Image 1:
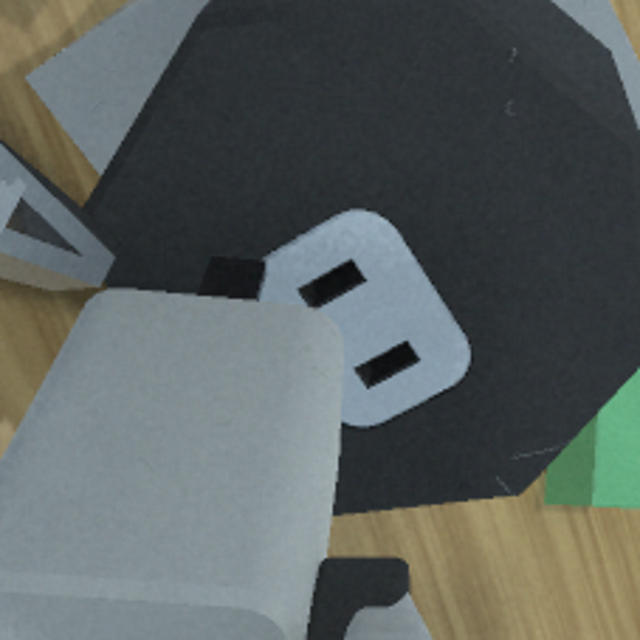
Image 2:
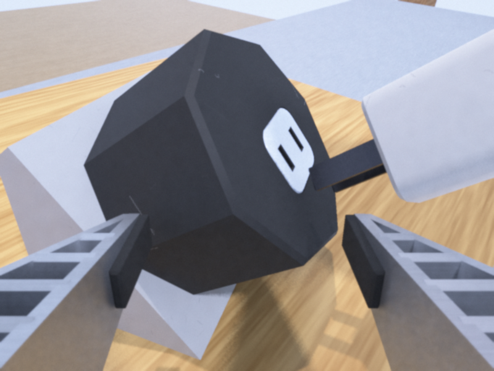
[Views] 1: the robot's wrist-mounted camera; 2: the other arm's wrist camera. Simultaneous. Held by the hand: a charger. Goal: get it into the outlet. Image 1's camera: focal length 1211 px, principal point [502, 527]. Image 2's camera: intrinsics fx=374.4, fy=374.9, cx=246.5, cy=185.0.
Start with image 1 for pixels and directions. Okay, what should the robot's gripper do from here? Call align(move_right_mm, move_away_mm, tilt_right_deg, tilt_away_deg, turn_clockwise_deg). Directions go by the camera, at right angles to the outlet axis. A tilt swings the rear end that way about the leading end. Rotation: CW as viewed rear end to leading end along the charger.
align(14.3, 0.6, -2, -1, -37)
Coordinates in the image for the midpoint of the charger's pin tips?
[240, 313]
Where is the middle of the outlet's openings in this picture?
[360, 325]
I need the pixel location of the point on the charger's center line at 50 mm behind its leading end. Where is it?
[161, 571]
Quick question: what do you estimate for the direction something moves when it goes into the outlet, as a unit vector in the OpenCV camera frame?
[-0.01, -0.57, 0.82]
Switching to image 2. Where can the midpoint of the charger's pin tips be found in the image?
[322, 181]
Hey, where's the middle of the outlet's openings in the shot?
[291, 148]
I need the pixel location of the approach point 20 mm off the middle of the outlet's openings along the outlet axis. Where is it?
[352, 119]
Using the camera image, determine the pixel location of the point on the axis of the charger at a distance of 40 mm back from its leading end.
[481, 113]
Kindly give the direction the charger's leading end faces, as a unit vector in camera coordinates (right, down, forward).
[-0.77, 0.37, 0.52]
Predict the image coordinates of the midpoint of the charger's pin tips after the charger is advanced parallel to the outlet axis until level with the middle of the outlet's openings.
[298, 190]
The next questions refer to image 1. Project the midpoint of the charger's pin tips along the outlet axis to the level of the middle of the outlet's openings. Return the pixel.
[250, 287]
